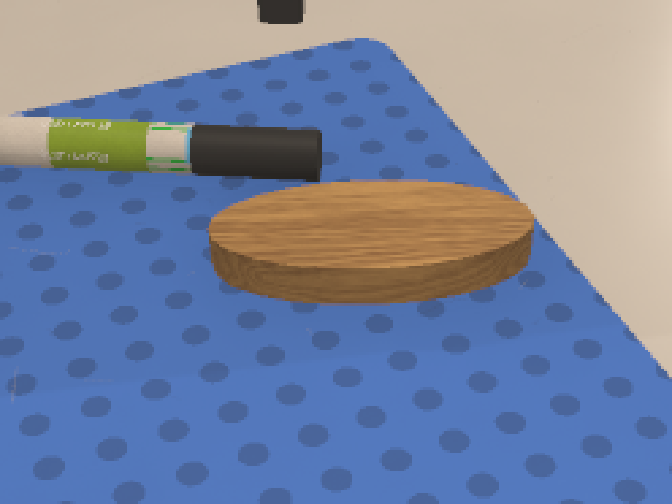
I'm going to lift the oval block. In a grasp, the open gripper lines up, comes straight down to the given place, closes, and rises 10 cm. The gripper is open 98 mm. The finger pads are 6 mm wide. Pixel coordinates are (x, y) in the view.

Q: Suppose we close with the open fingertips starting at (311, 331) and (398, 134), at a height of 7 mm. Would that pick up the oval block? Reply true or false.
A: true
